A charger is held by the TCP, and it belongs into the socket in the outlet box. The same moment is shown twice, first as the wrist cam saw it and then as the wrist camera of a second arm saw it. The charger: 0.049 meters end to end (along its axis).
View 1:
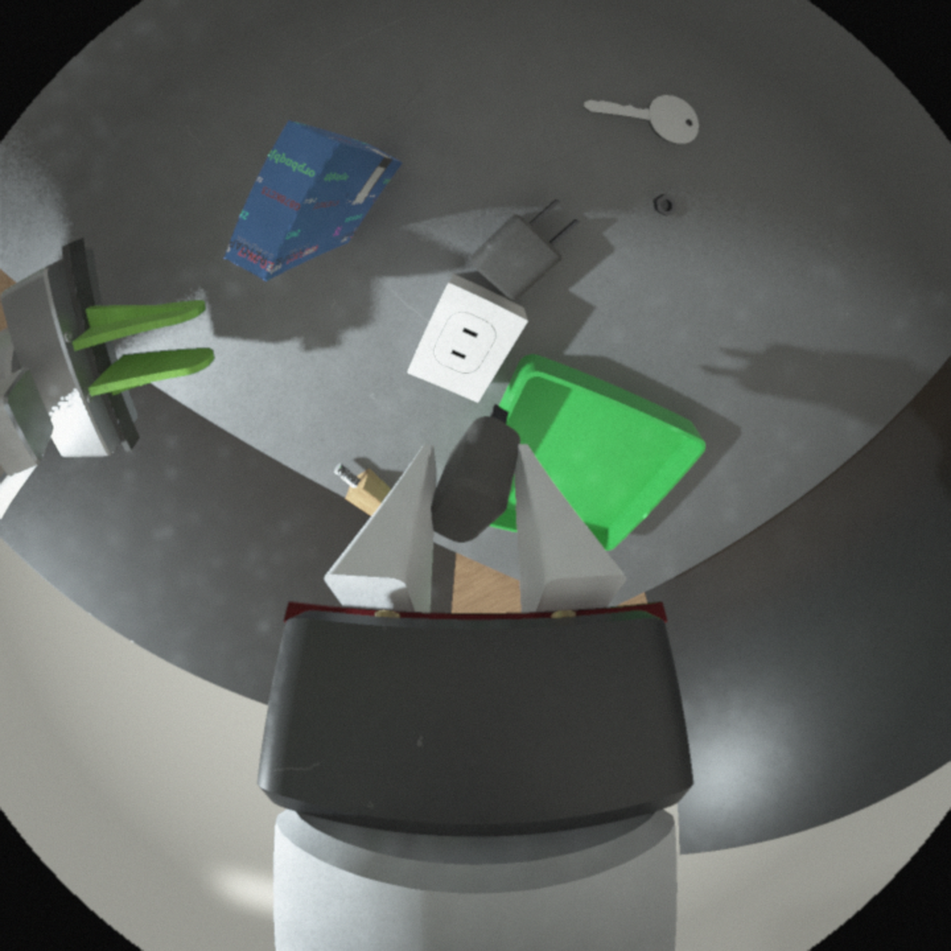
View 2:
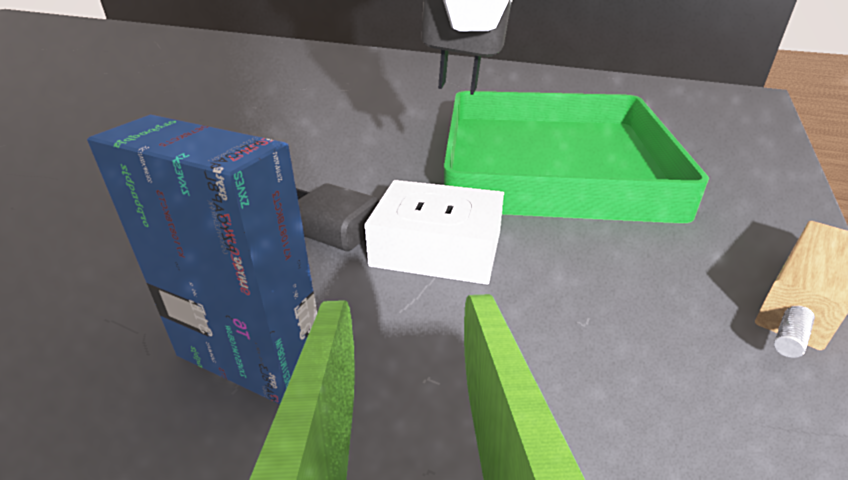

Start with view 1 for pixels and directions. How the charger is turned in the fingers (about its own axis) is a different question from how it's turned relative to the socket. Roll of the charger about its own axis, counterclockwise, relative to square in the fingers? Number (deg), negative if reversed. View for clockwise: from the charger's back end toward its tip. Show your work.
Across its tip, its midline runs from [485, 415] to [499, 423]
Square in the fingers, that would run from [484, 418] to [501, 420]
So it's rolled about 29° clockwise
Answer: -29
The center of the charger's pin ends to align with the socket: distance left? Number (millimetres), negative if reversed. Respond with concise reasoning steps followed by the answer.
Tip at [492, 419], socket at [464, 343]
Gap along the axis ≈ 44.9 mm
Pushed straight in, it lands at [492, 367]
Its miss has a component of 29.9 px right
Scale that way ≈ 2.1 px/mm
Offset = 29.9 / 2.1 = 14.2 mm
Answer: 14.2
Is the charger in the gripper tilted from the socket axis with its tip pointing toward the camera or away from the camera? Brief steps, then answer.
Tip at [492, 419]
30 mm back along its center line: [475, 473]
If it were straight, that would be at [492, 473]
The difference has a component of 2.1 px away from the camera
At about 2.27 px/mm, that's 2.1 / 2.27 = 0.9 mm
Its back end leans asin(0.9 / 30) = 2° that way, so its tip points toward the camera
Answer: Toward
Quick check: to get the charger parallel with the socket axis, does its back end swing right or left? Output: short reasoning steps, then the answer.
Tip at [492, 419]
30 mm back along its center line: [475, 473]
If it were straight, that would be at [492, 473]
The difference has a component of 17.0 px left
At about 3.11 px/mm, that's 17.0 / 3.11 = 5.5 mm
Its back end leans asin(5.5 / 30) = 11° that way, so its tip points right
Answer: Right
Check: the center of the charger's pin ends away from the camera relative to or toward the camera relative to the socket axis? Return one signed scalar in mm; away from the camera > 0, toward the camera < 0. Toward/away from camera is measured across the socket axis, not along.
11.4
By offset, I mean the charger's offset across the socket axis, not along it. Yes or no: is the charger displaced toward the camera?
No
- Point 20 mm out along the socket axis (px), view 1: [461, 361]
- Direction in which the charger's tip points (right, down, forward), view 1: [0.22, -0.69, 0.69]
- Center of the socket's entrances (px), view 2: [434, 207]
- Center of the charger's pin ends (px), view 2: [457, 88]
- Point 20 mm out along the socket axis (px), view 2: [434, 164]
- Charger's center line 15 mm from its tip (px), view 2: [461, 51]
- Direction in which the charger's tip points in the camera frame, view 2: [-0.04, 0.72, 0.69]
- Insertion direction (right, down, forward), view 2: [0.01, 0.83, 0.55]
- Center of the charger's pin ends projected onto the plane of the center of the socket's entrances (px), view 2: [453, 189]
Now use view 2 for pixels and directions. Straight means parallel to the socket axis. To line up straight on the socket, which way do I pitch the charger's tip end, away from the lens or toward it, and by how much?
Toward the lens, 10°
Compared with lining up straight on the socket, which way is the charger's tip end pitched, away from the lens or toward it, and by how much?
Away from the lens, 10°
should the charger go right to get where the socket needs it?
no
